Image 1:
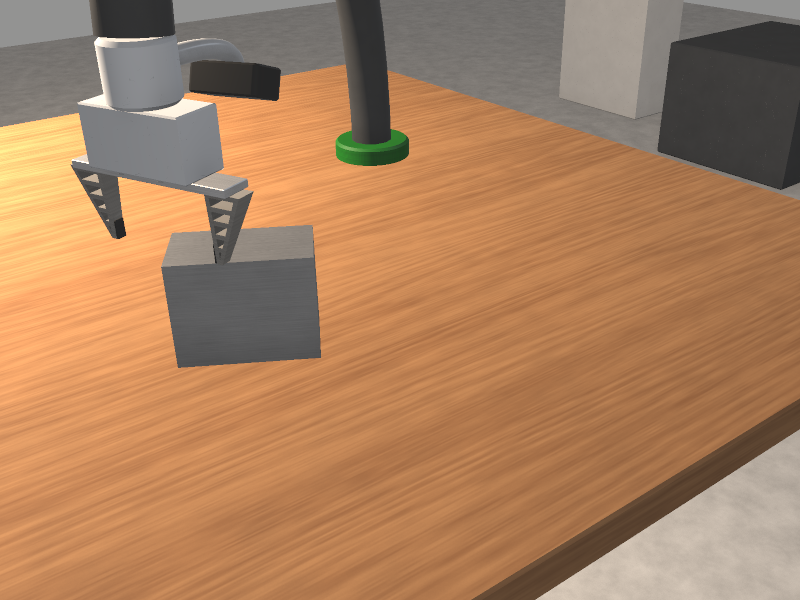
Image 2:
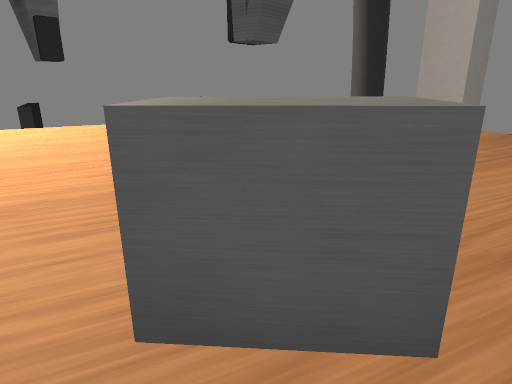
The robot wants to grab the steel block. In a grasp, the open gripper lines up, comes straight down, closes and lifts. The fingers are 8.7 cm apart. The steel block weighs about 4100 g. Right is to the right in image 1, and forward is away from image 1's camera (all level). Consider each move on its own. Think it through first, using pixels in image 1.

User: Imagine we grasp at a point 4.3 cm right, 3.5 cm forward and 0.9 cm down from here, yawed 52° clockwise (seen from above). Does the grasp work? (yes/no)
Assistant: Open fingertips: (241, 216) and (241, 264)
Their height above the table: 8.8 cm
Way in: clear.
Between the pads: nothing. They close 0.5 cm short of it.
Answer: no

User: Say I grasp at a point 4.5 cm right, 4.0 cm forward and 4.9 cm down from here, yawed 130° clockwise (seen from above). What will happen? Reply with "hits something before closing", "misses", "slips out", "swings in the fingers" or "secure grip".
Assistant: Open fingertips: (192, 295) and (305, 274)
Their height above the table: 4.8 cm
Way in: a finger hits the steel block at (184, 250).
Answer: hits something before closing

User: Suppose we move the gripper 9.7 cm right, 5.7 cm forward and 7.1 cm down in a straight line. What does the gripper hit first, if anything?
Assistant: Path of the gripper's tip: (169, 249) to (322, 298)
Height above the table: 9.7 cm to 2.6 cm
After 3.4 cm, a finger hits the steel block at (168, 243).
Answer: The steel block

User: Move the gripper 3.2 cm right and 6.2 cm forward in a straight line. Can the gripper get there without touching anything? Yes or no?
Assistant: Path of the gripper's tip: (169, 249) to (231, 213)
Height above the table: 9.7 cm to 9.7 cm
Nothing is in the way.
Answer: Yes
